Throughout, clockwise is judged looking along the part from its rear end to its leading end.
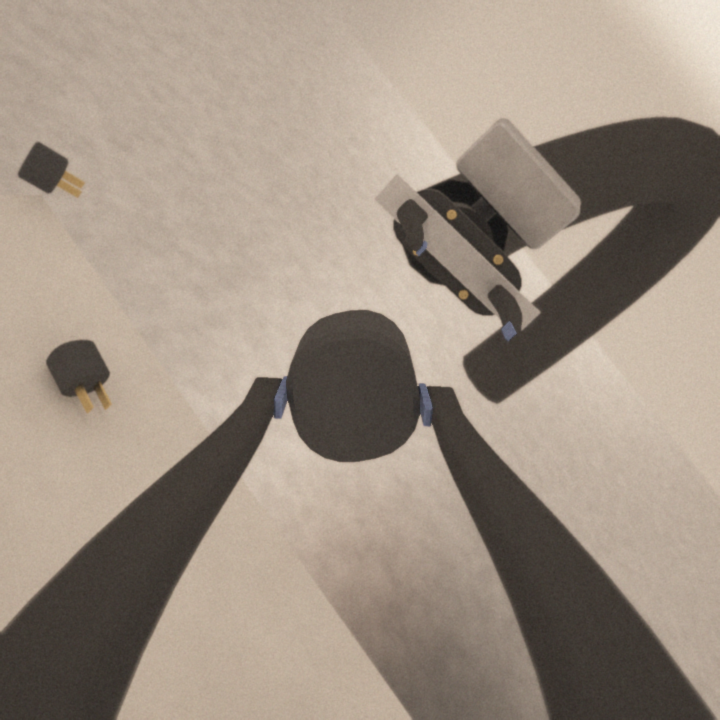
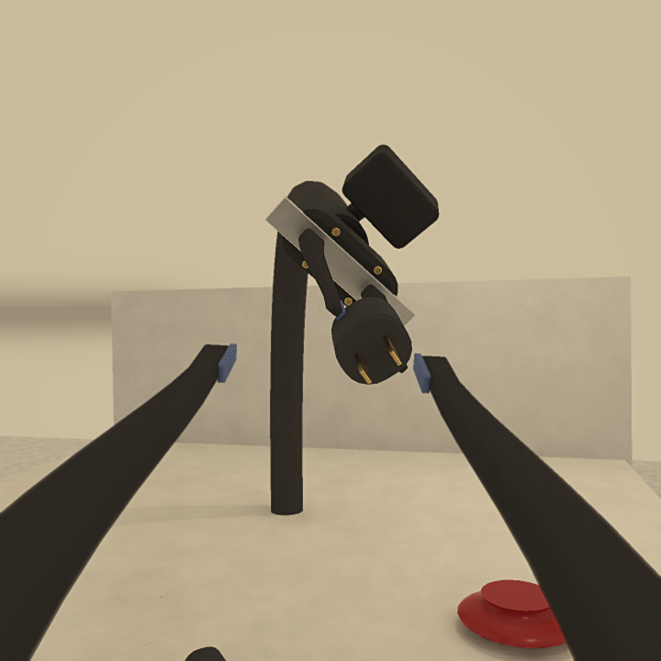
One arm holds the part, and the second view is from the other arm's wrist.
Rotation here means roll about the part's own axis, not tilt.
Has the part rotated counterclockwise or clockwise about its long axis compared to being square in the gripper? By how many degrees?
14.2° counterclockwise
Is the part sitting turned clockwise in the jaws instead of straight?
No
